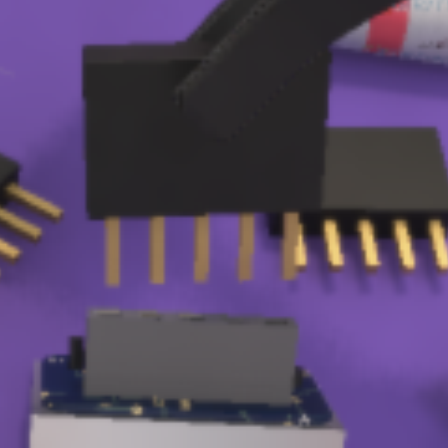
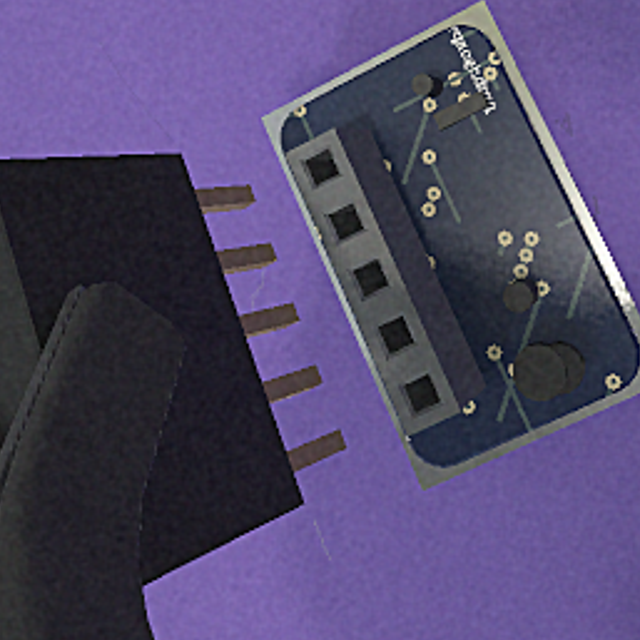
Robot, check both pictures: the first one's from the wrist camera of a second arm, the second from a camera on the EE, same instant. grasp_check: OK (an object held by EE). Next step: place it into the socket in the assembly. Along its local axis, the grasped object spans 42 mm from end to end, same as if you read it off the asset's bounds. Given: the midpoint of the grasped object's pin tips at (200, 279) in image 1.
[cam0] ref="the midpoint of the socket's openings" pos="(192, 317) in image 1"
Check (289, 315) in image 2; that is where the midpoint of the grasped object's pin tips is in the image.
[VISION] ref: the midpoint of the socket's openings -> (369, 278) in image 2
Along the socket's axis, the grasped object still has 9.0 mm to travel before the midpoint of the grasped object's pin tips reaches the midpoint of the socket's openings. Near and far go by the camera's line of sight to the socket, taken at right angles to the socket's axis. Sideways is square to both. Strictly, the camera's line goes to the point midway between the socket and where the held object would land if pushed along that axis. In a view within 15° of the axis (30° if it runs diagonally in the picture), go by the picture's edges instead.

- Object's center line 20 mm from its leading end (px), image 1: (202, 174)
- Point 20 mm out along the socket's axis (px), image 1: (201, 210)
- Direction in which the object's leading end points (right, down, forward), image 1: [0.04, 0.80, 0.60]
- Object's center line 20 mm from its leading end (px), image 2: (177, 343)
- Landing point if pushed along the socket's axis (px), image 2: (315, 305)
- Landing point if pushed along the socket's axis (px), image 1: (196, 327)
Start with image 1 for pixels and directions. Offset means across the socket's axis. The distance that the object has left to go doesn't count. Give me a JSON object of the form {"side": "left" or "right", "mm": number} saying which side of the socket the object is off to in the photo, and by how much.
{"side": "right", "mm": 1}
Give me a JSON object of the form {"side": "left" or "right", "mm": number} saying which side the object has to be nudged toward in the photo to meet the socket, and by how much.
{"side": "left", "mm": 1}
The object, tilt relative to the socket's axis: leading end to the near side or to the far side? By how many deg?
14° to the far side
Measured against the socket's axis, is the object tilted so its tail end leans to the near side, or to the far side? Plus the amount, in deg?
14° to the near side
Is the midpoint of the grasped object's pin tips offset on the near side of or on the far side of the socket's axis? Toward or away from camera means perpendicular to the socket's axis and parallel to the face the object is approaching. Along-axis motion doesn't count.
Near side
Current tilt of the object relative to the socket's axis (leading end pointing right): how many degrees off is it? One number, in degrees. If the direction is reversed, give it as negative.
4
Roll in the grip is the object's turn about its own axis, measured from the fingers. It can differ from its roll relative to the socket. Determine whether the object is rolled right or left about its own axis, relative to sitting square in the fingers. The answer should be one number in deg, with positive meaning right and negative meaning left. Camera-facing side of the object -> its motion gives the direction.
-3
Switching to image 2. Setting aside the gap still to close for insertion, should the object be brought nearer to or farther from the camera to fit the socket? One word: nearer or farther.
nearer
